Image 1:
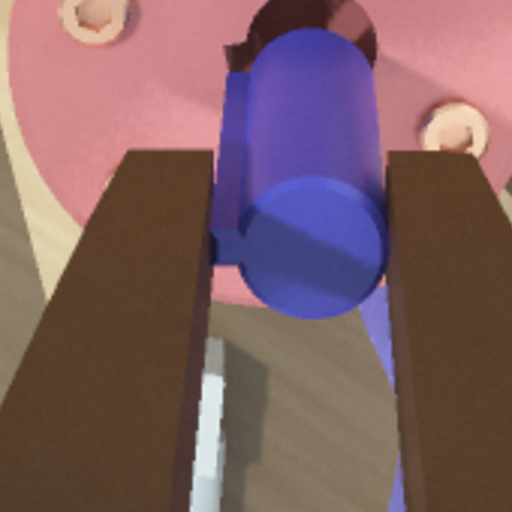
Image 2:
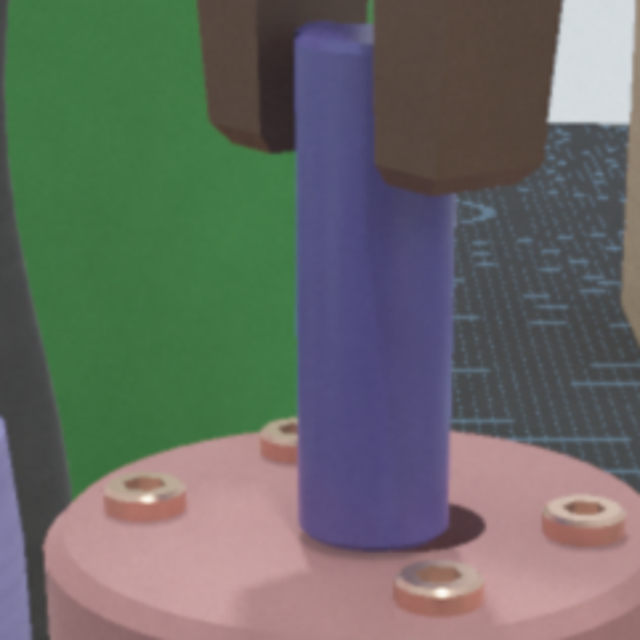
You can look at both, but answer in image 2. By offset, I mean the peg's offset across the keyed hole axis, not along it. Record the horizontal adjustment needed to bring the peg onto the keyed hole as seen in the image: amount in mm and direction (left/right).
2.9 mm right
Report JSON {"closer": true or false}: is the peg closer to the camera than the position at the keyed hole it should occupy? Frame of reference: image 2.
{"closer": true}
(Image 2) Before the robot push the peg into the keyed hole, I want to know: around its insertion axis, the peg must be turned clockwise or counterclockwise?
Counterclockwise
